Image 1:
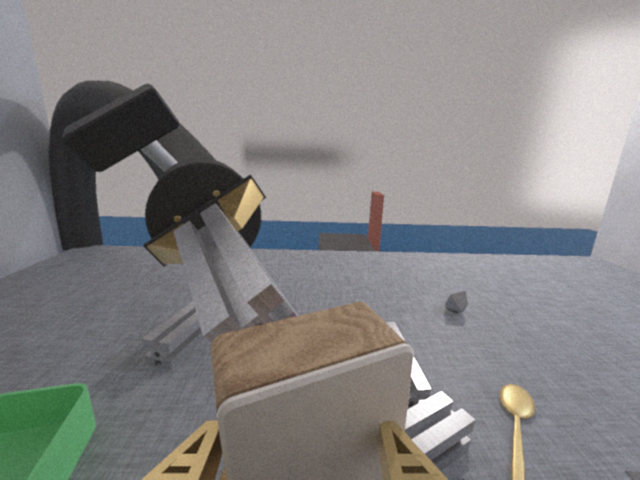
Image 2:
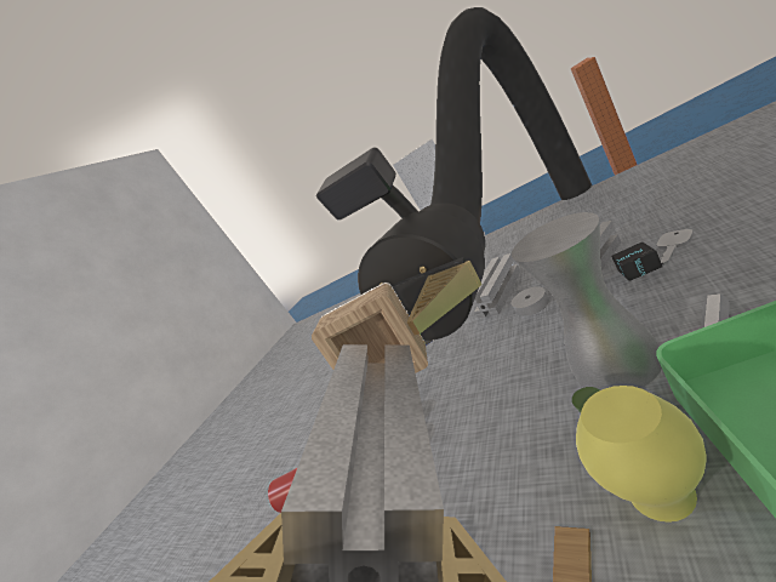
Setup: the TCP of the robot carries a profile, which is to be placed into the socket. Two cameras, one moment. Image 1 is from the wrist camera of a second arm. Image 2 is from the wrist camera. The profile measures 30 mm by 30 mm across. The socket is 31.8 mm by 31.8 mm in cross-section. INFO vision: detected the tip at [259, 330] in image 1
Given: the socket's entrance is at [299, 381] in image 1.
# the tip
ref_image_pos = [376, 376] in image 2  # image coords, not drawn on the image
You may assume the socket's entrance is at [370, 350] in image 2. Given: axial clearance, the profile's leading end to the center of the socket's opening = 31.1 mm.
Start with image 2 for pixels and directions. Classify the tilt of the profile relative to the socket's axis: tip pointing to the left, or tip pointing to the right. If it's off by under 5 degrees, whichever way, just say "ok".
ok
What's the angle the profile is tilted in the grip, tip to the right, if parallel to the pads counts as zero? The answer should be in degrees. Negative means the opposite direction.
-2.5
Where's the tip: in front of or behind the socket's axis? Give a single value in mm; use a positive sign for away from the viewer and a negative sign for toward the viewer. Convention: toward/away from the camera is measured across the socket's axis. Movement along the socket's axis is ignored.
-4.2
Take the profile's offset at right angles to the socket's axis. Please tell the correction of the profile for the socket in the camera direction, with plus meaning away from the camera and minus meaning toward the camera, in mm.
+4.2 mm
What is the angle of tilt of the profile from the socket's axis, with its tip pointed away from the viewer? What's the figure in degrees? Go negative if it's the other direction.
+9.8
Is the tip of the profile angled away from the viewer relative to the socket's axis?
yes
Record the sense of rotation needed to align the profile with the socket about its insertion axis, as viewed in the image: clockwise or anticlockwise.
anticlockwise
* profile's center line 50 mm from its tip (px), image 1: [228, 270]
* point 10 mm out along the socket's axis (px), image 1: [290, 361]
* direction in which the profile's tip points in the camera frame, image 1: [0.50, 0.40, -0.77]
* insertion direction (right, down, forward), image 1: [0.39, 0.30, -0.87]
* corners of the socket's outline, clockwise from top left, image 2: [329, 340], [380, 313], [410, 360], [360, 385]
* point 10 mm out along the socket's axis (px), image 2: [368, 360]
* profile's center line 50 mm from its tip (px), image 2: [372, 437]
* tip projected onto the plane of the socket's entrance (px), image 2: [380, 345]
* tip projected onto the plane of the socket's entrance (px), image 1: [279, 387]
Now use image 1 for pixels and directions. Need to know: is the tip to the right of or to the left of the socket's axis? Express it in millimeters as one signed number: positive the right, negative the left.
-6.1
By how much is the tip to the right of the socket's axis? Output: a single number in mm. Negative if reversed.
-6.1
